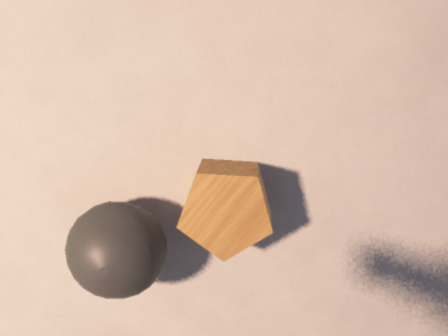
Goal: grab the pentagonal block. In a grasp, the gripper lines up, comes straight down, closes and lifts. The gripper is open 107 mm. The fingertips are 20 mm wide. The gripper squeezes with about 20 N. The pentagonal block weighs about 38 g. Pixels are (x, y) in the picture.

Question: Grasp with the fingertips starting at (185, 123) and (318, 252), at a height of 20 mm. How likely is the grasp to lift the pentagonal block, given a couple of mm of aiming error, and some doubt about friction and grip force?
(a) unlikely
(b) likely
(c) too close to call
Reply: c
